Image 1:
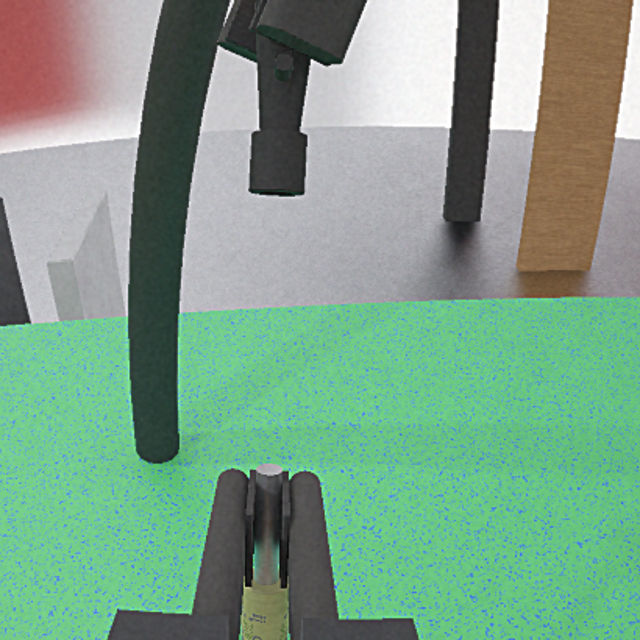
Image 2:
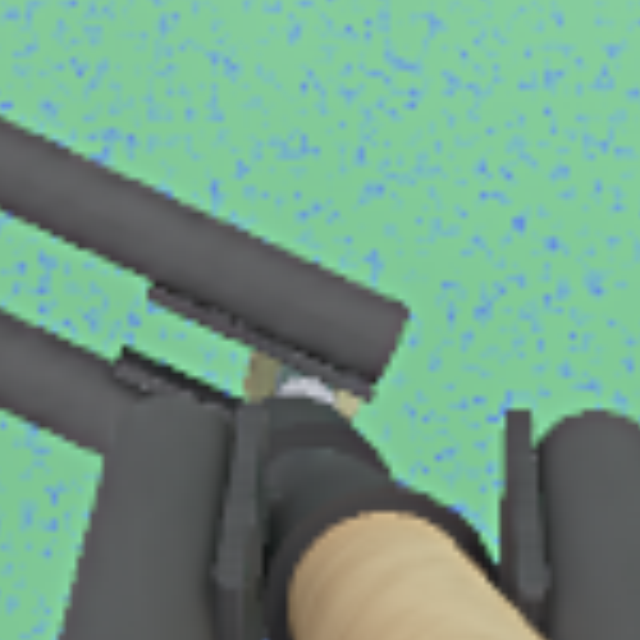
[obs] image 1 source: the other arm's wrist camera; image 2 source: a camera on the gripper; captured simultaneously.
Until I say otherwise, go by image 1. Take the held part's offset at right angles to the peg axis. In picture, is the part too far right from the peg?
No

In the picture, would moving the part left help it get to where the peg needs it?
No

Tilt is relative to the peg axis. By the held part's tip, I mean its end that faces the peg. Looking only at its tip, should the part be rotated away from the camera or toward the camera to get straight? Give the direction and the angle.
Away from the camera, 9°

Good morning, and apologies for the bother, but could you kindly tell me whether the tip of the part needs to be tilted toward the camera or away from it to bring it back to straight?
Away

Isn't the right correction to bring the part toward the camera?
No
